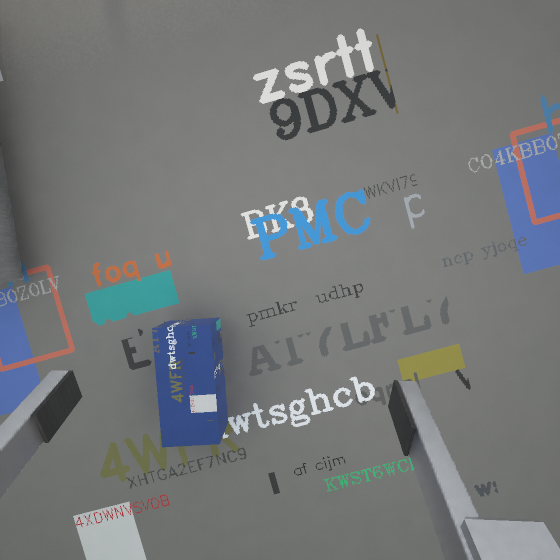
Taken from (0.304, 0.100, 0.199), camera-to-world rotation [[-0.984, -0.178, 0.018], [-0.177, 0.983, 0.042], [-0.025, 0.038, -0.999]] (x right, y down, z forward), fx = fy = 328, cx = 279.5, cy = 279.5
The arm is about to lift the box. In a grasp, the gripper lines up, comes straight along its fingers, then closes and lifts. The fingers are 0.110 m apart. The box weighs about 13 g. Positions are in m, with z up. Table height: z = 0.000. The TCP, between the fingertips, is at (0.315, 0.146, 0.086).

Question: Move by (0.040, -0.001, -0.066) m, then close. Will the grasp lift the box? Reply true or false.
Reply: true
